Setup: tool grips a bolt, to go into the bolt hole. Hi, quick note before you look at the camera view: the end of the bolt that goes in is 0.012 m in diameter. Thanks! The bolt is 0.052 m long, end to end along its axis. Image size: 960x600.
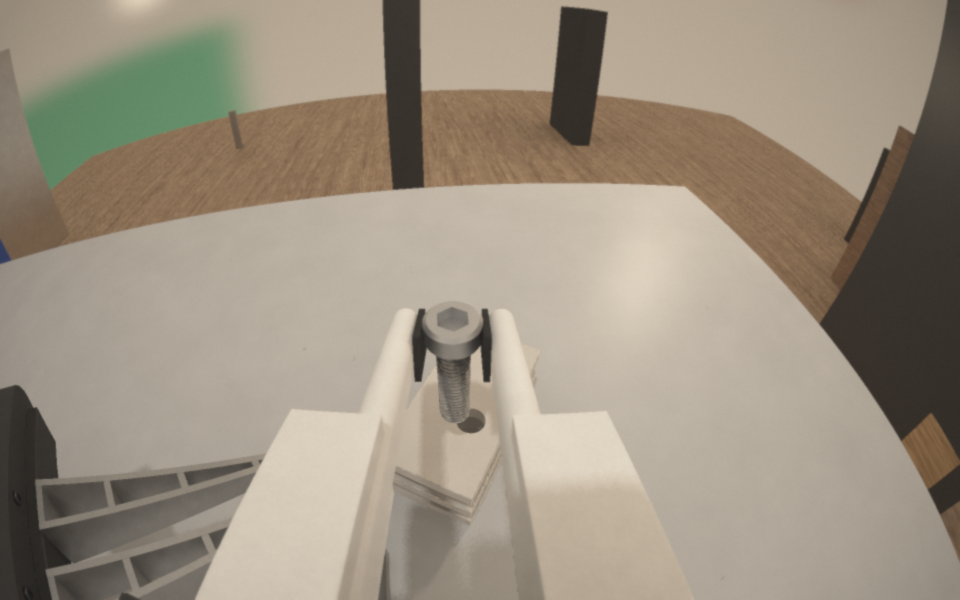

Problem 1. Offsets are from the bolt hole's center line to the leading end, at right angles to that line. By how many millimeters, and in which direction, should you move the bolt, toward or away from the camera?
5.4 mm away from the camera

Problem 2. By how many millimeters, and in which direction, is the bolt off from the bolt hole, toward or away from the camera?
5.4 mm toward the camera

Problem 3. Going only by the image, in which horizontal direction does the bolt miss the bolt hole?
Leftward

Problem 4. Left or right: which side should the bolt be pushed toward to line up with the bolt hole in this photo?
right
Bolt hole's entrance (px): [470, 420]
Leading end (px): [454, 411]
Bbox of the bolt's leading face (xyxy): [440, 399, 469, 423]
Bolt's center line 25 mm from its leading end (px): [453, 373]
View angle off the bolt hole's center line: 31.2 degrees
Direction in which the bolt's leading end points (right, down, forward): [-0.03, 0.75, 0.66]
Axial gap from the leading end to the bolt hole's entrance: 16.0 mm
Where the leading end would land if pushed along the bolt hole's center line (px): [455, 431]
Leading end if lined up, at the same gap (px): [471, 400]
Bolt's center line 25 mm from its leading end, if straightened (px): [453, 373]
